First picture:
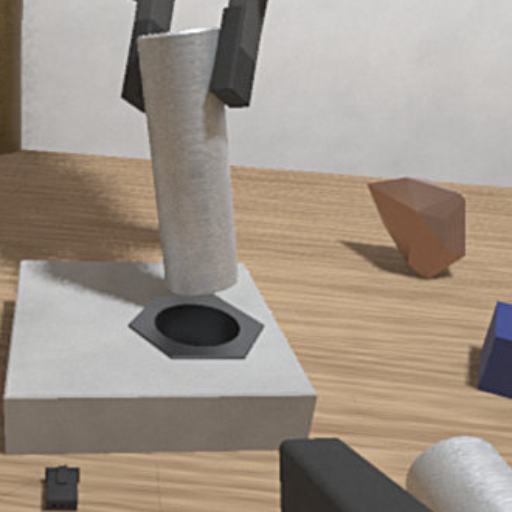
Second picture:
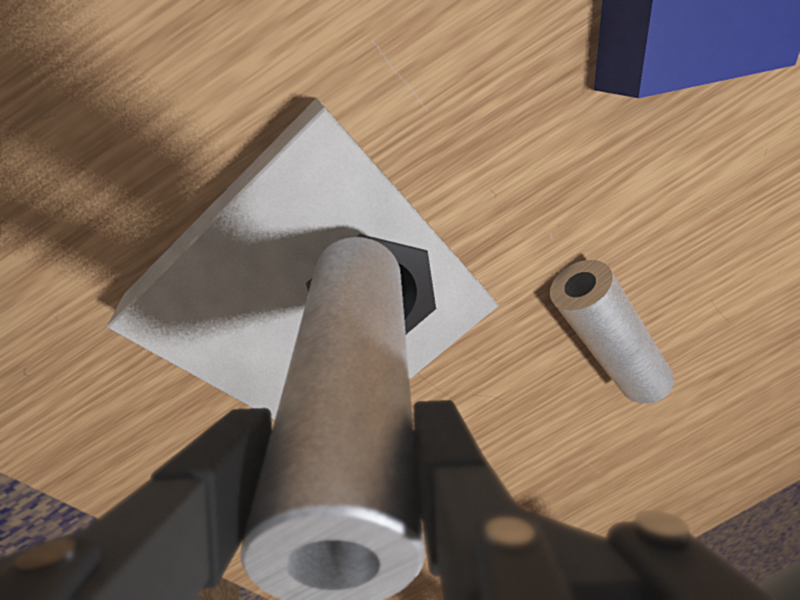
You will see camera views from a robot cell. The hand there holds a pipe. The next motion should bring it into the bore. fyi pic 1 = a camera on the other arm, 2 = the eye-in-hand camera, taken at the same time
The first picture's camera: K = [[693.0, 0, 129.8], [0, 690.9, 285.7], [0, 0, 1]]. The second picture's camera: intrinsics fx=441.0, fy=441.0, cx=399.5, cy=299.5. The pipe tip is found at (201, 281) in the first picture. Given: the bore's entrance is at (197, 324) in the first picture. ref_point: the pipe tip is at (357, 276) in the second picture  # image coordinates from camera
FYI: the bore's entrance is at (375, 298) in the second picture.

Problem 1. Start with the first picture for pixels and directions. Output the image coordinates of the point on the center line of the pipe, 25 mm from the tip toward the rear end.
(196, 226)
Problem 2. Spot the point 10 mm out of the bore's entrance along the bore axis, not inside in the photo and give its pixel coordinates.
(199, 303)
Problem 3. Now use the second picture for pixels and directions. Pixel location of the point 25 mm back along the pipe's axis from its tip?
(354, 313)
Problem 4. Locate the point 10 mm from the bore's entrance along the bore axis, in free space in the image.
(380, 310)
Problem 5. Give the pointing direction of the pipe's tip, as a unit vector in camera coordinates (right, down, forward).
[-0.04, -0.53, 0.85]
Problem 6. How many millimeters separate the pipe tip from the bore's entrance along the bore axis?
10.9 mm
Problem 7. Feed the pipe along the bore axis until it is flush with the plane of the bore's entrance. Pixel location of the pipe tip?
(353, 263)
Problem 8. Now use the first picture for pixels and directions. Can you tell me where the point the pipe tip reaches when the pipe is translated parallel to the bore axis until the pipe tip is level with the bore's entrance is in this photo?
(199, 303)
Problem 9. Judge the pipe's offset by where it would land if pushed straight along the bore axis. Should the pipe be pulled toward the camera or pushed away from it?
pulled
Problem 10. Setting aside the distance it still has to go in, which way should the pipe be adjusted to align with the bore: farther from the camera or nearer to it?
Nearer
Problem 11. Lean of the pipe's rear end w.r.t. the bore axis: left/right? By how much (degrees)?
11 deg left
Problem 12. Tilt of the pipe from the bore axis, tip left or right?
right
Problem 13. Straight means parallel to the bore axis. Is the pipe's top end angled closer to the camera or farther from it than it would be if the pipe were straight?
It's angled farther from the camera.
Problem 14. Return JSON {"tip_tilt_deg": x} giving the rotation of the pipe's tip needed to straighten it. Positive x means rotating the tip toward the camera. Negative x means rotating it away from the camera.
{"tip_tilt_deg": -5}
